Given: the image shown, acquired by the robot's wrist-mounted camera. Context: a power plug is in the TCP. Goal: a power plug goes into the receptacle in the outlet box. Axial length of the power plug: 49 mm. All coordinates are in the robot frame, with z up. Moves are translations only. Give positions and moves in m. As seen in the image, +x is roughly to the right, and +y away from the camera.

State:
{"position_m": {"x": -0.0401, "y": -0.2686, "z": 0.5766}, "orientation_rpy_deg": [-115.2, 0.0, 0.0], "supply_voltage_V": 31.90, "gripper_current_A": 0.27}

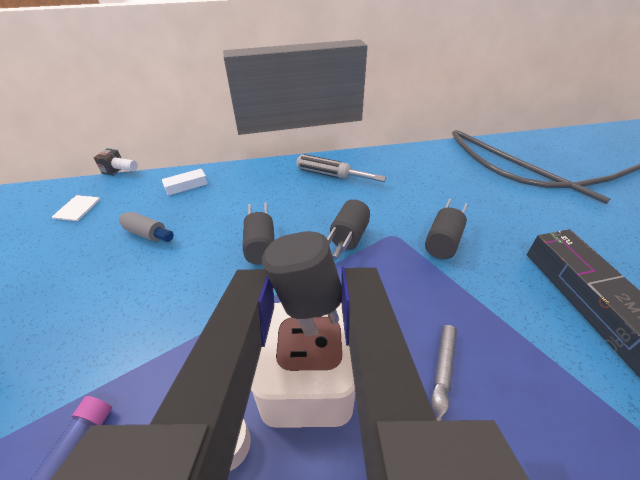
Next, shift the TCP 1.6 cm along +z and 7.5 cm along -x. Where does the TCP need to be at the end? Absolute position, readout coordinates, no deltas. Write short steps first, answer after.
Now at {"x": -0.0401, "y": -0.2686, "z": 0.5766}
Move by {"x": -0.0750, "y": 0.0000, "z": 0.0160}
x: -0.0401 - 0.0750 = -0.1151
y: -0.2686 + 0.0000 = -0.2686
z: 0.5766 + 0.0160 = 0.5926
So: {"x": -0.1151, "y": -0.2686, "z": 0.5926}

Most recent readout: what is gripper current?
0.27 A
